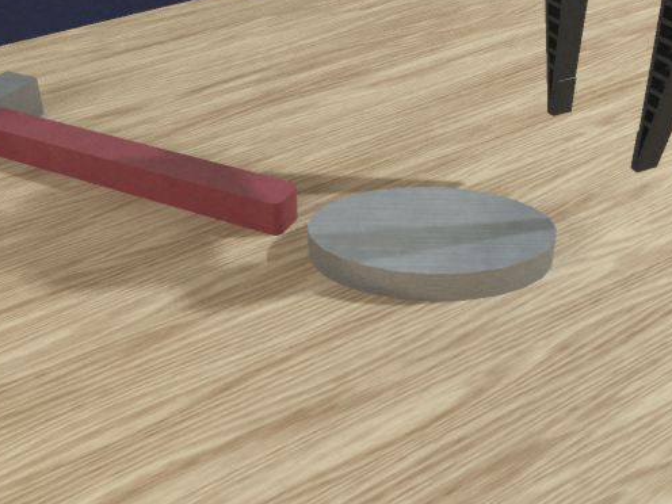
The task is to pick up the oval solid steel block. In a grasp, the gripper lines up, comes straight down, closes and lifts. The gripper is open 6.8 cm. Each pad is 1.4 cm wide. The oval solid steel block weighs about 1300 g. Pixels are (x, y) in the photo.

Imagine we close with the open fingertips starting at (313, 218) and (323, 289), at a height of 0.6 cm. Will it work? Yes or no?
No
